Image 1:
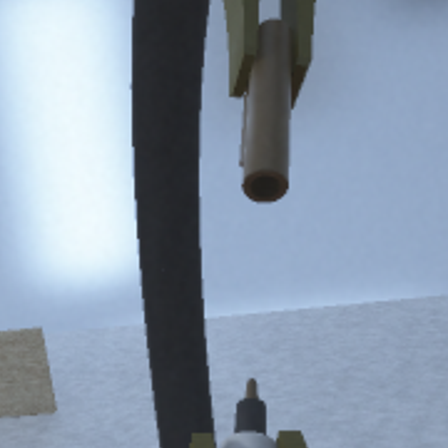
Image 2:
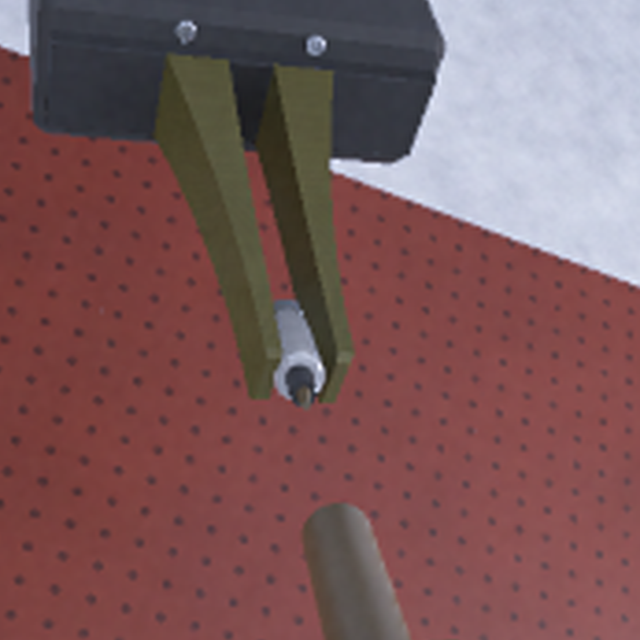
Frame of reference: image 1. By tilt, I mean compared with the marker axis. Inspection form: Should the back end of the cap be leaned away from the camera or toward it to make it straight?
The back end should be leaned 3° away from the camera.
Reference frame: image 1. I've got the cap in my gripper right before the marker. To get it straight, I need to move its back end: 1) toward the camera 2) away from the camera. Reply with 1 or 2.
2
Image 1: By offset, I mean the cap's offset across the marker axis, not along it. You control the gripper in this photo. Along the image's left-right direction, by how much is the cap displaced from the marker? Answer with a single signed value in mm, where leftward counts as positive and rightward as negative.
-1.6 mm
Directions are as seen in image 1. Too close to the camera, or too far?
Too close.
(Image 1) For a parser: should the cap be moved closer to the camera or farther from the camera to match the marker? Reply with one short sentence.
It should be moved farther from the camera.
